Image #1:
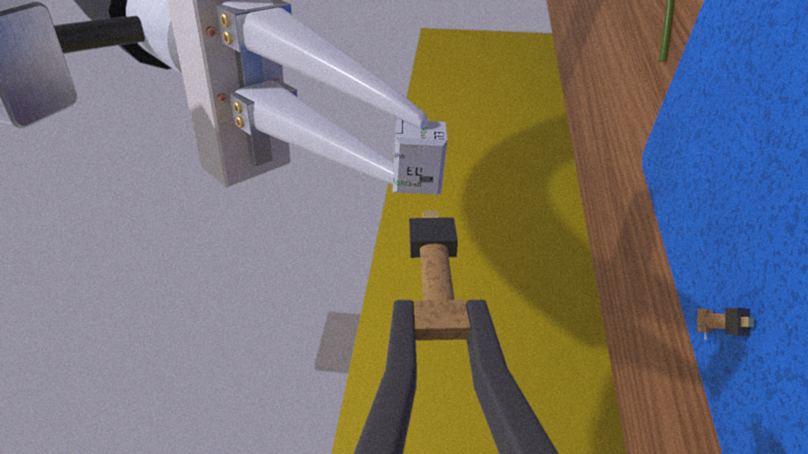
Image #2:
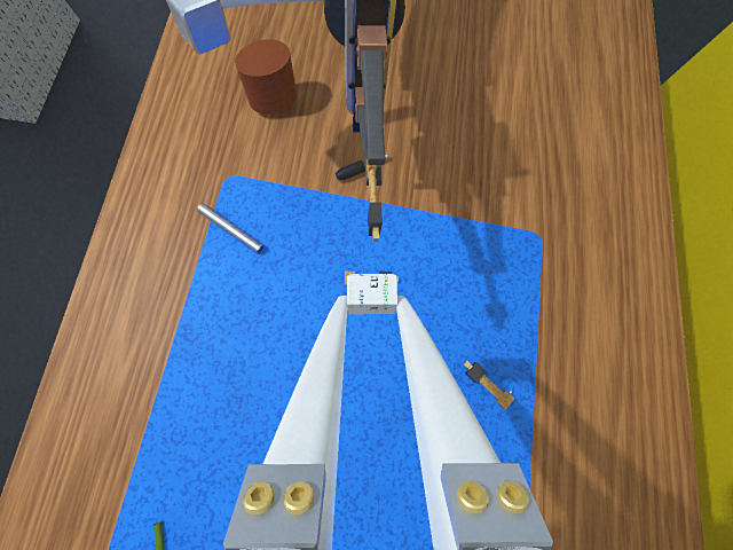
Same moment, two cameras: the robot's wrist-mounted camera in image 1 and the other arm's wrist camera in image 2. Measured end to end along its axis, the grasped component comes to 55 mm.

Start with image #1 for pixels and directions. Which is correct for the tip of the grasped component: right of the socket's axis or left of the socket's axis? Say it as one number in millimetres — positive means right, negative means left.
1

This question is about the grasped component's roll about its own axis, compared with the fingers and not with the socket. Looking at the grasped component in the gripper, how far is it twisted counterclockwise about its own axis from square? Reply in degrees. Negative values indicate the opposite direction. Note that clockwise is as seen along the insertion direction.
1

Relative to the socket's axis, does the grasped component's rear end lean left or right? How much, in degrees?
2° right

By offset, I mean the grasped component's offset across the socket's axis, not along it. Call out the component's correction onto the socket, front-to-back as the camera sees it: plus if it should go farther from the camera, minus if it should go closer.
+1 mm

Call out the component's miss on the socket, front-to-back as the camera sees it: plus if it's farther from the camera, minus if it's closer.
-1 mm

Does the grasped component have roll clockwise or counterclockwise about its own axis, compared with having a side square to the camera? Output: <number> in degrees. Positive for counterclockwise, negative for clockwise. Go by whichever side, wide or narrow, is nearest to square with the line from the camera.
-6

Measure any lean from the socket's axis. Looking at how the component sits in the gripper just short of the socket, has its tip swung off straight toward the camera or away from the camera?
Its tip has swung 2° away from the camera.

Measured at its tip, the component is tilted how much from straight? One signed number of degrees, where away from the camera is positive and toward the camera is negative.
+2°
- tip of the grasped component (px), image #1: [430, 214]
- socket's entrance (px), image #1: [426, 179]
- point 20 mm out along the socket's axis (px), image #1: [427, 210]
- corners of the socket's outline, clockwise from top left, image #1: [419, 175], [433, 176], [433, 183], [419, 182]
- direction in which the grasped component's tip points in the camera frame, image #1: [-0.02, -0.58, 0.81]
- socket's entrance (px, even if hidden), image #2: [379, 281]
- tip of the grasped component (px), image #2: [376, 240]
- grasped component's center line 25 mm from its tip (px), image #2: [373, 201]
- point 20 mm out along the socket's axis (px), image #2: [378, 246]
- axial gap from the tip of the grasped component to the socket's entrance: 24 mm
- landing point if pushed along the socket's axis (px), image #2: [376, 281]
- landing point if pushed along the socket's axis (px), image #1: [428, 176]
